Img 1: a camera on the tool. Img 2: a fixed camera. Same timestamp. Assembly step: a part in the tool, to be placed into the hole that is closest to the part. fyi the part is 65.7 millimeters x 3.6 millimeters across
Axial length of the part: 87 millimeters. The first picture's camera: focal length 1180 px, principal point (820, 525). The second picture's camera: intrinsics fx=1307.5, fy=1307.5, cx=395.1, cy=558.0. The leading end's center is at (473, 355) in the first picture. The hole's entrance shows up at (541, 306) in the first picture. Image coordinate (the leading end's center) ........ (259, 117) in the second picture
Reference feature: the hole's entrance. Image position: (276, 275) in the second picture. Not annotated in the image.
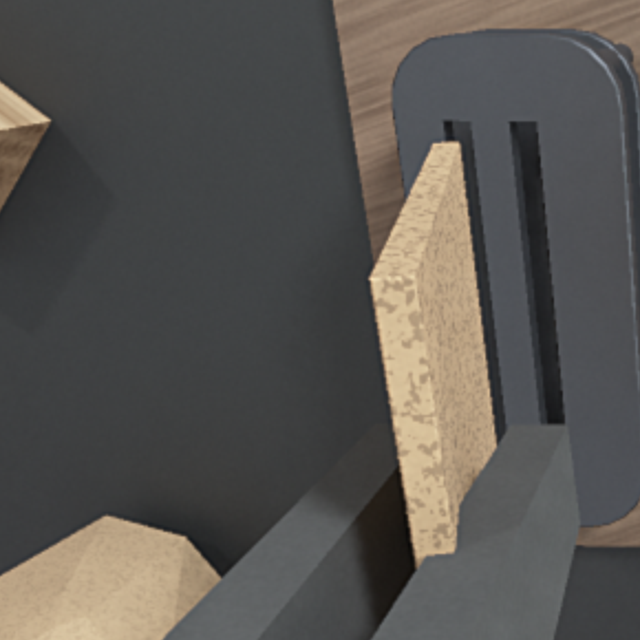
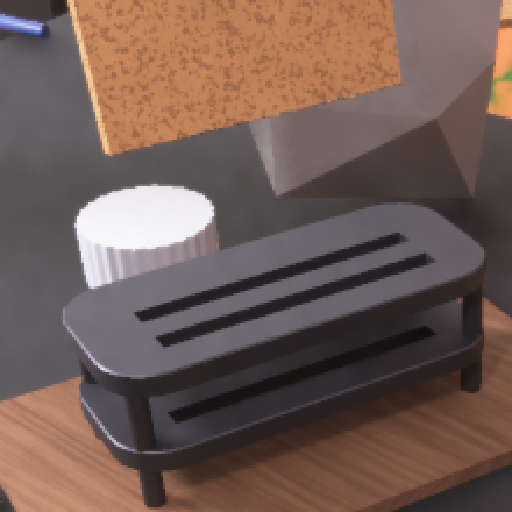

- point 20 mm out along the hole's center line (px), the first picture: (515, 334)
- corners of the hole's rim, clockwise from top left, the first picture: (509, 121), (536, 121), (569, 469), (545, 469)
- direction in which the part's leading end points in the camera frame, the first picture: [-0.23, -0.42, 0.88]
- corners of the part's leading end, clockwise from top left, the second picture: (105, 154), (393, 83), (402, 84), (110, 156)
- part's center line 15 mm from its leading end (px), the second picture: (245, 40)
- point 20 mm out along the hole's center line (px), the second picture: (268, 192)
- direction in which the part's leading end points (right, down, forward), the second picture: [0.14, 0.86, 0.48]
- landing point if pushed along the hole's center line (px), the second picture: (274, 281)
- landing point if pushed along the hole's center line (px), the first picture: (528, 298)
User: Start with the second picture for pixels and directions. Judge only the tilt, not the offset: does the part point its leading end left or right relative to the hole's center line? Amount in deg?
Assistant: 5° right
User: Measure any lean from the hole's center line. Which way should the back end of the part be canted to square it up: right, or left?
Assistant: It should be canted right.
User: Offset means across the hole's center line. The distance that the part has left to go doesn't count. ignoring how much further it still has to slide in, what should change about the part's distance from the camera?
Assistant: make it farther
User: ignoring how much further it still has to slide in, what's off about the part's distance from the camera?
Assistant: it's too close
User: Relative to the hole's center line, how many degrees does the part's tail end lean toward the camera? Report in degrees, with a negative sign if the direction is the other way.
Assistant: -13
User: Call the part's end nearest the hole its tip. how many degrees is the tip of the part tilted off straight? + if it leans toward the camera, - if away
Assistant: +13°
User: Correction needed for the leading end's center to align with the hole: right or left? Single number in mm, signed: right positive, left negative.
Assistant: +0.5
